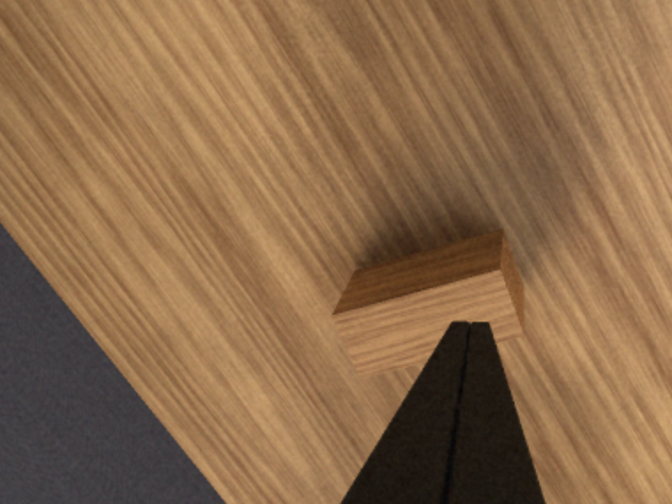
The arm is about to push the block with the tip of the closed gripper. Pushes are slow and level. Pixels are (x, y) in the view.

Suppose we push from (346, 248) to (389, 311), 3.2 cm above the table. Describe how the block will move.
It slides, and turns counterclockwise by about 20° (seen from above).
